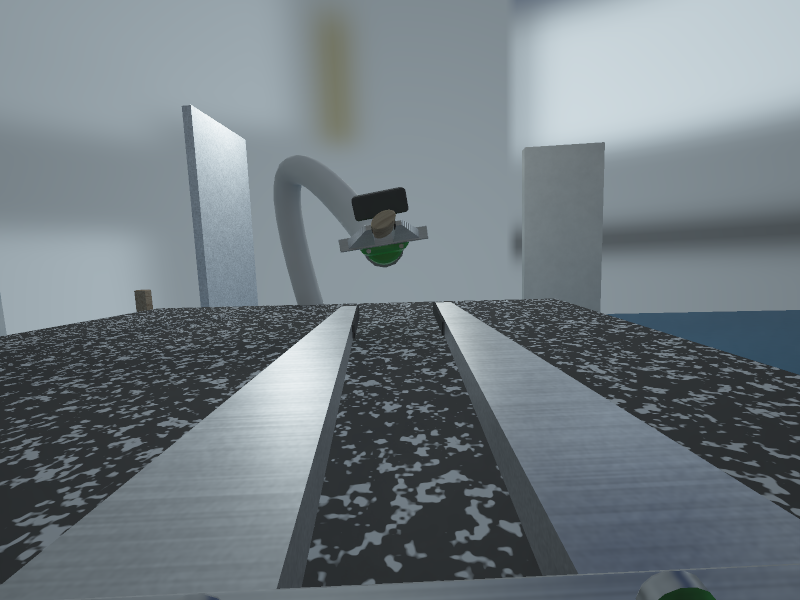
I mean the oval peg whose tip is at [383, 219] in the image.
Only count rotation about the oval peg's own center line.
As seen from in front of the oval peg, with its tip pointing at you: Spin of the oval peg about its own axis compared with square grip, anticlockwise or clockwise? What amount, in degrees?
23° anticlockwise
